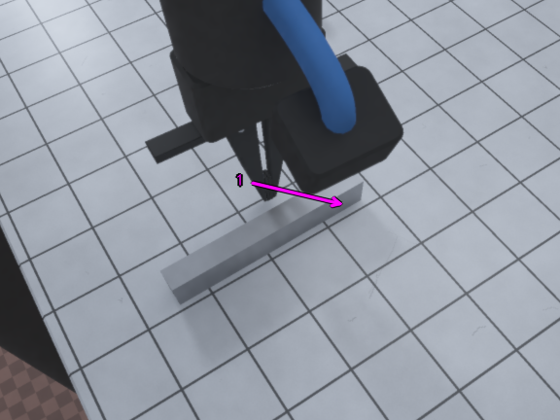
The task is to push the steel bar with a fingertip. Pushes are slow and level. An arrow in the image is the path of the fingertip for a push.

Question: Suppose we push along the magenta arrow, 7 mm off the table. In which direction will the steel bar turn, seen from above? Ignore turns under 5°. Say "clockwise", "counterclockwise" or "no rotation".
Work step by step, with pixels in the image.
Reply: The push goes from (252, 183) to (340, 203).
In the image, it goes mostly right.
The center of mass is at (267, 233).
The push's line passes above the center of mass.
Pushing right, above the center of mass, turns it clockwise.
Answer: clockwise
